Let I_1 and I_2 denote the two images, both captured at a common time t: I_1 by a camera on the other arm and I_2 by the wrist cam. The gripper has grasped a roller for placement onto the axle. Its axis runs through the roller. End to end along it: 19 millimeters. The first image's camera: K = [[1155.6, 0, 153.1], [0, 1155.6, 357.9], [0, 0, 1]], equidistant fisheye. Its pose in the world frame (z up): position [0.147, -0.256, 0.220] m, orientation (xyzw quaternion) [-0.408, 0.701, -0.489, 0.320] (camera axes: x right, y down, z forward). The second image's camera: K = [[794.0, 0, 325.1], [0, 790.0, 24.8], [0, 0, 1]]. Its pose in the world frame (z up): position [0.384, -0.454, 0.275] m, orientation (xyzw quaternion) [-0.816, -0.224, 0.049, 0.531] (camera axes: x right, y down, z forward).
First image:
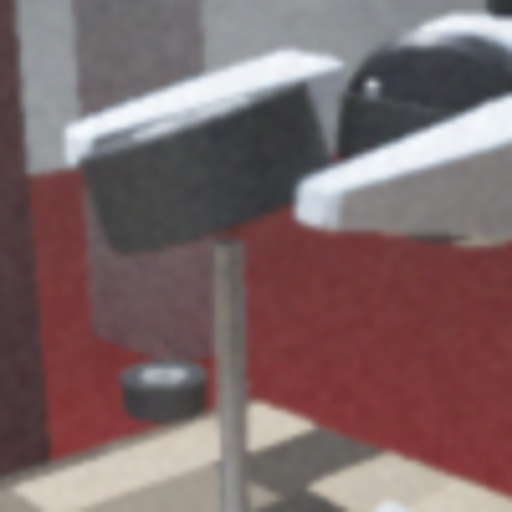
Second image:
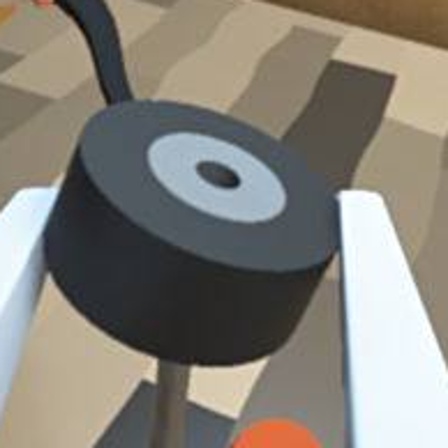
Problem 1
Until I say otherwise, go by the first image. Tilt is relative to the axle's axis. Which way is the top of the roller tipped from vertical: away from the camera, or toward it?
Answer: away
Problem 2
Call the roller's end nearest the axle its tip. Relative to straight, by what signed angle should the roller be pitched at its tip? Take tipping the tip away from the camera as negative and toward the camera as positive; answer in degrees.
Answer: -2°
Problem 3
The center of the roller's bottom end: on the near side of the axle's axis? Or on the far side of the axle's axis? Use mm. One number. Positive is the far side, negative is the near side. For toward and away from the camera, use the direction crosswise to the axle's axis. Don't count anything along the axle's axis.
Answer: -3.7
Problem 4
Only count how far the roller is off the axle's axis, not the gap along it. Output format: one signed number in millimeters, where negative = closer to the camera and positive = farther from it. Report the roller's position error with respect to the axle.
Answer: -3.7
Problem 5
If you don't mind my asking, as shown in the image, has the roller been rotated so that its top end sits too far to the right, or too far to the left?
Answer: Its top end sits 17° too far to the left.
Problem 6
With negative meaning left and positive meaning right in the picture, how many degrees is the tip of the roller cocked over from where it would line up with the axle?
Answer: 17°
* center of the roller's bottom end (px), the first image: (223, 211)
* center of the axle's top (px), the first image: (227, 241)
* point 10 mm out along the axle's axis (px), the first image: (225, 190)
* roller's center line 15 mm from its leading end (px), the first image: (197, 137)
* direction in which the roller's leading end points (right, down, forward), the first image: [0.34, 0.91, 0.25]
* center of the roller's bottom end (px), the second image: (176, 266)
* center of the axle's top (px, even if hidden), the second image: (179, 311)
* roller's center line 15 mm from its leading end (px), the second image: (209, 194)
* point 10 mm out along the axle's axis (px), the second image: (184, 266)
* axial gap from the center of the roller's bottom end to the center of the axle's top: 6.6 mm
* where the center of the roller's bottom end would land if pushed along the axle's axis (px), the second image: (173, 295)
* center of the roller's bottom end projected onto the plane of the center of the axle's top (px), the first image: (225, 245)
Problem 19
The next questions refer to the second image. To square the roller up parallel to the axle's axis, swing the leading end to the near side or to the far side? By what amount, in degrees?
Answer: far side, 7 degrees
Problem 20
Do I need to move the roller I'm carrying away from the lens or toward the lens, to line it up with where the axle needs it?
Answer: I need to move it toward the lens.
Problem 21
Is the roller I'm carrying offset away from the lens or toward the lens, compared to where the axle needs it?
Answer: It's offset away from the lens.
